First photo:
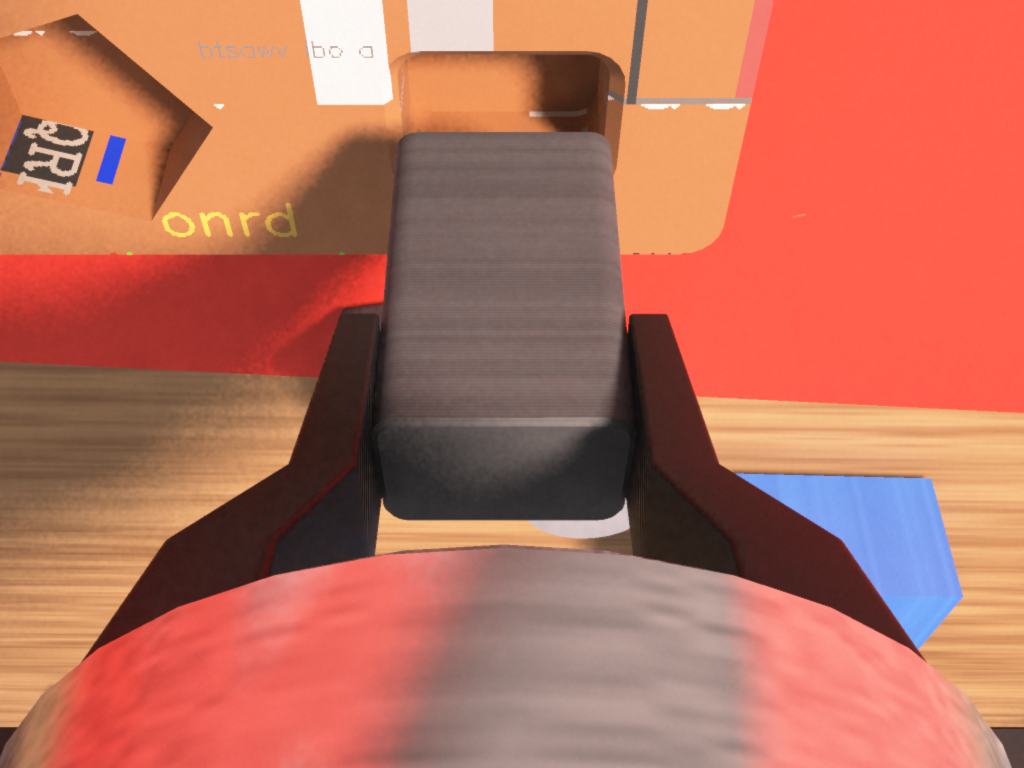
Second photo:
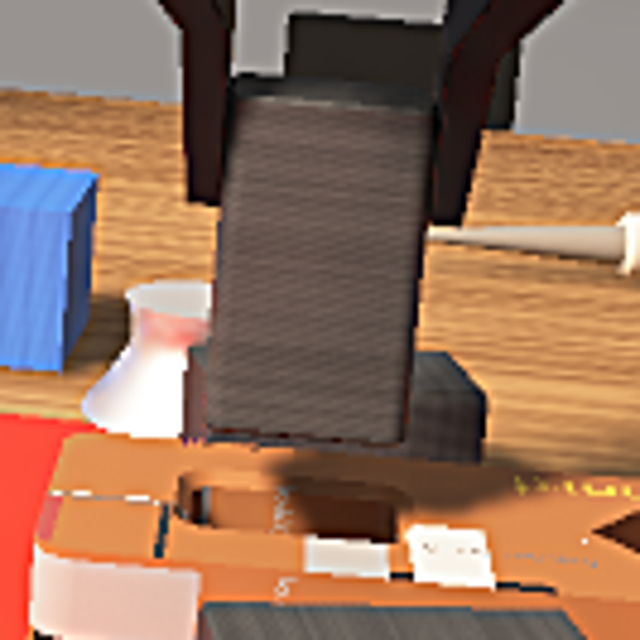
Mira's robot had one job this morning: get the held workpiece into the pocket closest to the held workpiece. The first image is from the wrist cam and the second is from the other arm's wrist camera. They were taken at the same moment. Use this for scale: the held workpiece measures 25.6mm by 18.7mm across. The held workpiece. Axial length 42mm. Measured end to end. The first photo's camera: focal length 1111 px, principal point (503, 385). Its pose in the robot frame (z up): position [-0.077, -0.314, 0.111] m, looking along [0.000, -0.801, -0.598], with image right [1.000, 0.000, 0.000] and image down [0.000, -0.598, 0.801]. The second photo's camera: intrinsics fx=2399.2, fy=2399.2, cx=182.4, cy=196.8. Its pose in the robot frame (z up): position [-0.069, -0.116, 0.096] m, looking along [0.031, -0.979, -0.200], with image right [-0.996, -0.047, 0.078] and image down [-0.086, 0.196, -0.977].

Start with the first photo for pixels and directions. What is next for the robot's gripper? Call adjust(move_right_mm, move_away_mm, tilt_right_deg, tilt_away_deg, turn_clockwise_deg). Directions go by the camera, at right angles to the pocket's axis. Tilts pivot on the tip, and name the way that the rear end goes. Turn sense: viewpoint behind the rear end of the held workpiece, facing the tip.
adjust(0.0, 0.3, 0, 0, 0)
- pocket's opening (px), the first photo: (503, 127)
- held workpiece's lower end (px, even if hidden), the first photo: (503, 188)
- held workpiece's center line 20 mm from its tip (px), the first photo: (503, 309)
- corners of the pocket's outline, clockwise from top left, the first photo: (394, 63), (613, 63), (601, 184), (406, 184)
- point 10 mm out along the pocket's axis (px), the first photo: (503, 180)
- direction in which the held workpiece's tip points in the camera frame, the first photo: [0.00, -0.80, 0.60]
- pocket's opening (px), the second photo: (295, 504)
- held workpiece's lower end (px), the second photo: (303, 418)
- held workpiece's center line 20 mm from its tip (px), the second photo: (317, 265)
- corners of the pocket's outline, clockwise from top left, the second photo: (193, 471), (396, 489), (403, 540), (186, 521)
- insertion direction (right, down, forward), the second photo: [-0.08, 0.98, 0.20]
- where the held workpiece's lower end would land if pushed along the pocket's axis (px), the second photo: (295, 505)
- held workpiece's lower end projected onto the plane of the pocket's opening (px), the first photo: (503, 125)
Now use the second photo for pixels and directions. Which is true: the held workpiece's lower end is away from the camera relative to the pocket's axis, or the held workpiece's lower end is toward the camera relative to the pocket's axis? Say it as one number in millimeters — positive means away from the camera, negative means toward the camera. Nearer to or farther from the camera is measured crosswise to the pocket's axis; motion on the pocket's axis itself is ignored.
-0.3
